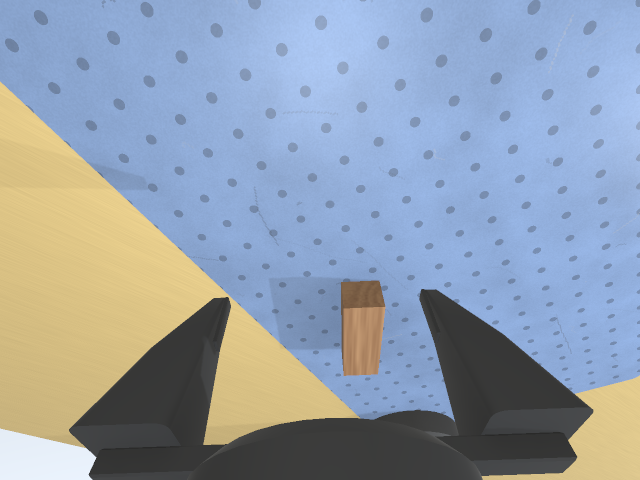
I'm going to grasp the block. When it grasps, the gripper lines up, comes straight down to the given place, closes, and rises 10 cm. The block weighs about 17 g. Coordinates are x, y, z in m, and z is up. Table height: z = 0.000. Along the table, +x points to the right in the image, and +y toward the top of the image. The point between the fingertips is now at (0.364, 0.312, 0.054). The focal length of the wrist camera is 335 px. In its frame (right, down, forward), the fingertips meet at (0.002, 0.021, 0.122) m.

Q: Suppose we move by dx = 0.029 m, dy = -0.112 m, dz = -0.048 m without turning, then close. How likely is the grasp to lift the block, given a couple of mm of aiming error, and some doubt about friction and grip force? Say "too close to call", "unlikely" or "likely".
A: unlikely
